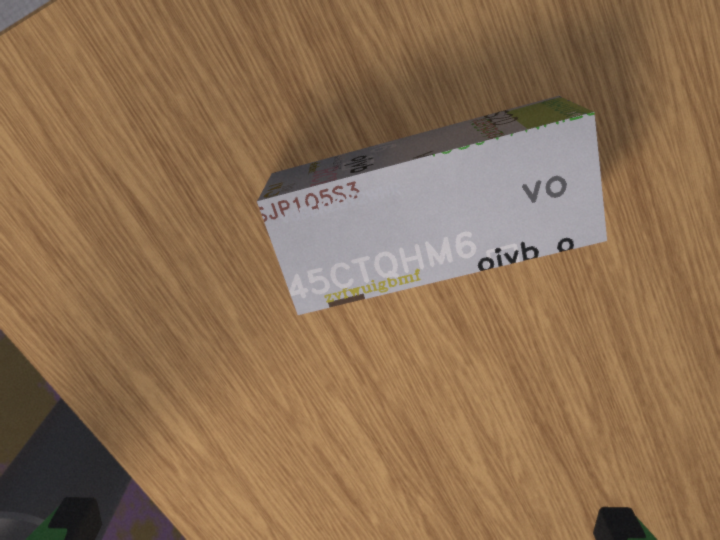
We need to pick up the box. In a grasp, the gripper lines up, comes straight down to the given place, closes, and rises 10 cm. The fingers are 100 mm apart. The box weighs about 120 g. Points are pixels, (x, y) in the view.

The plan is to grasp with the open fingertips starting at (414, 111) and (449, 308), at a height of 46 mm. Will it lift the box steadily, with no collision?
Yes
